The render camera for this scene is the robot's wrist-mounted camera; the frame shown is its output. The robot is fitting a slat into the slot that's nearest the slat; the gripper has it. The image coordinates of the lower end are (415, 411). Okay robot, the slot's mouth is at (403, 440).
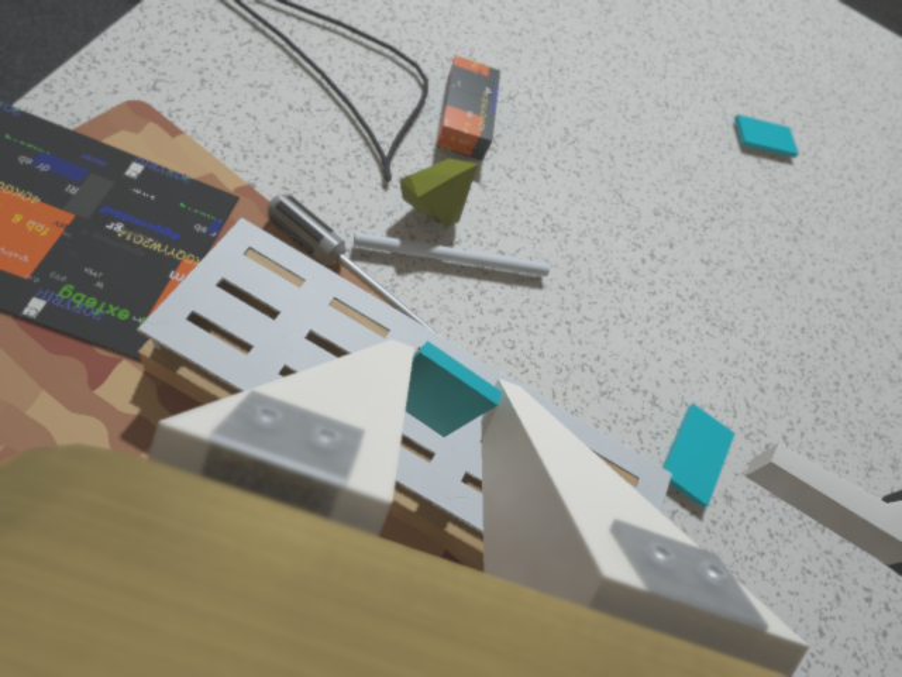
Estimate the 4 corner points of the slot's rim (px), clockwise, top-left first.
(375, 417), (436, 453), (430, 463), (369, 427)
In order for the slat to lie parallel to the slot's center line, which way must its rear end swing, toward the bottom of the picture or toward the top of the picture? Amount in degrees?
up, 6 deg
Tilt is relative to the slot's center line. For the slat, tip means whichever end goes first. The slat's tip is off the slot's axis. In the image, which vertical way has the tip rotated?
Up
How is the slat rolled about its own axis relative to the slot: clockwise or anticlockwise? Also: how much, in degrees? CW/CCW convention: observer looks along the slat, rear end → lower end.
clockwise, 1 deg
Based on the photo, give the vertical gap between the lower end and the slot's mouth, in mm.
27 mm
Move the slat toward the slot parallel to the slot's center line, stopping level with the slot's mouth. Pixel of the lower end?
(399, 434)
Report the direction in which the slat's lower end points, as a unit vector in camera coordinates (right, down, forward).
[-0.33, 0.33, 0.88]
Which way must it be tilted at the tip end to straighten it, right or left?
right
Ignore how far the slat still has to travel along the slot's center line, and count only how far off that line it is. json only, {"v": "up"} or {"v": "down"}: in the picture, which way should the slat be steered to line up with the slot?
{"v": "down"}
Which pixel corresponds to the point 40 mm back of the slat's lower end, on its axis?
(454, 379)
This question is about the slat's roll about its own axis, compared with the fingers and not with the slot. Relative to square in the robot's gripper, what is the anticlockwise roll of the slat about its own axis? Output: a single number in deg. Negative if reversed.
-12
